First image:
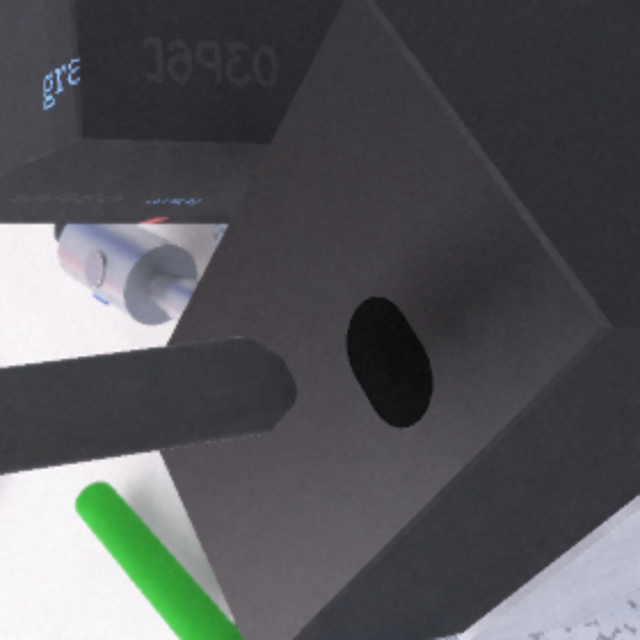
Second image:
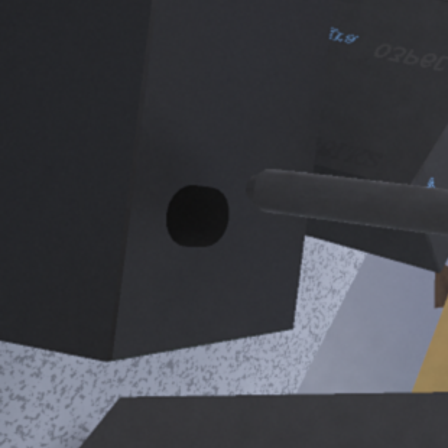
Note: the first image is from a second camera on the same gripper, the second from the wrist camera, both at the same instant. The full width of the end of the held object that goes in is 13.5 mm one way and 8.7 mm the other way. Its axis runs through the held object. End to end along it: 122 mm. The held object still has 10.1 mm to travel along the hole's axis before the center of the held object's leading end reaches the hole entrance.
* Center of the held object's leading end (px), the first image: (279, 380)
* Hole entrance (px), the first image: (387, 362)
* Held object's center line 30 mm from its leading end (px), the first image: (63, 411)
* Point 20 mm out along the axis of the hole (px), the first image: (244, 382)
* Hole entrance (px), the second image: (199, 216)
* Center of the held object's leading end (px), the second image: (259, 189)
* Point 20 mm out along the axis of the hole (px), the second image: (285, 228)
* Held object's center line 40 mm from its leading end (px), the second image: (438, 211)
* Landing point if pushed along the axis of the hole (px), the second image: (217, 184)
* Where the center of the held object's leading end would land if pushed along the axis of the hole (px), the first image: (347, 371)
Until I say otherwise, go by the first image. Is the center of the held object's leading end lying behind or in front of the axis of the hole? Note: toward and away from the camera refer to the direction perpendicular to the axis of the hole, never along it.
Behind
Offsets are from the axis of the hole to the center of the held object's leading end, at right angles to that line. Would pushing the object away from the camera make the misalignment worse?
Yes
